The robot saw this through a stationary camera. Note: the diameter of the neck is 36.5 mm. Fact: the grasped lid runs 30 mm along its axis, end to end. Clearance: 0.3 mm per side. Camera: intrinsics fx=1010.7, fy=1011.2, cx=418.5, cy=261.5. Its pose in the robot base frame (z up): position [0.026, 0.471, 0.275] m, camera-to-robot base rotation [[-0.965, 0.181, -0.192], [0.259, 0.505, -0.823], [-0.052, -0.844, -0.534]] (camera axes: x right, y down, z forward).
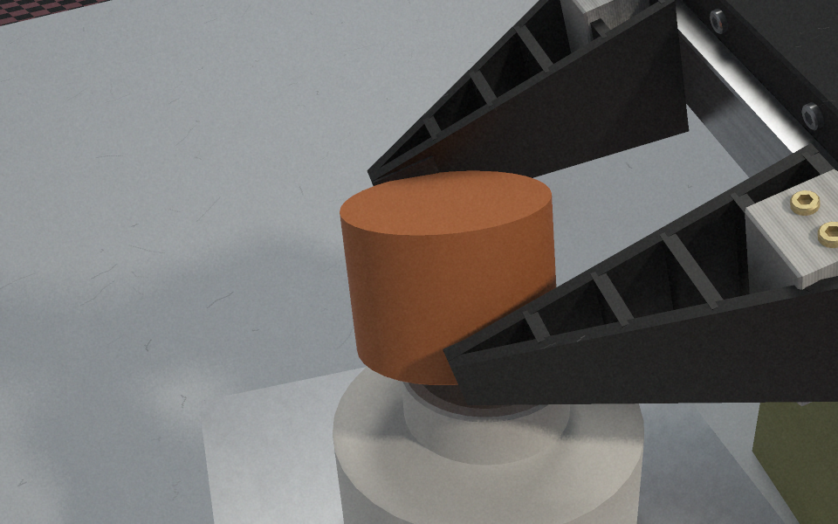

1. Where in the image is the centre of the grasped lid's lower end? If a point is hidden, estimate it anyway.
(457, 338)
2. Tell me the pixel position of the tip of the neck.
(485, 362)
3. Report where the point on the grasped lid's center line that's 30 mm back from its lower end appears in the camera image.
(445, 201)
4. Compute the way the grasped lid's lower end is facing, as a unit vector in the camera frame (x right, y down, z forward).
[0.09, 0.93, 0.34]
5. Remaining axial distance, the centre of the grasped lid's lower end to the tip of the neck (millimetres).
7.8 mm
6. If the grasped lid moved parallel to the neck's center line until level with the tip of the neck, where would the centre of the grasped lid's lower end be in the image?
(458, 368)
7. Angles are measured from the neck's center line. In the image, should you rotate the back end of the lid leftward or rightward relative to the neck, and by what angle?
Rightward, 3°
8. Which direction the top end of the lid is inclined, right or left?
It is inclined to the left.
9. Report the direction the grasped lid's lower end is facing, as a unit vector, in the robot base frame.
[0.01, 0.21, -0.98]
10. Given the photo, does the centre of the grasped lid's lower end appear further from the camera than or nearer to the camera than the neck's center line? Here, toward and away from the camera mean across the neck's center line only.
nearer
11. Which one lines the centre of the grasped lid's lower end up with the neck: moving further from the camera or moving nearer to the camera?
further
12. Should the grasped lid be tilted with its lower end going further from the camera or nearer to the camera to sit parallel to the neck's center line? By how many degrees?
further, 12 degrees
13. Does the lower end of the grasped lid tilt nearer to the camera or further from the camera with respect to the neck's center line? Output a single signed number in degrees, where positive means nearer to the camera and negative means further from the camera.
12
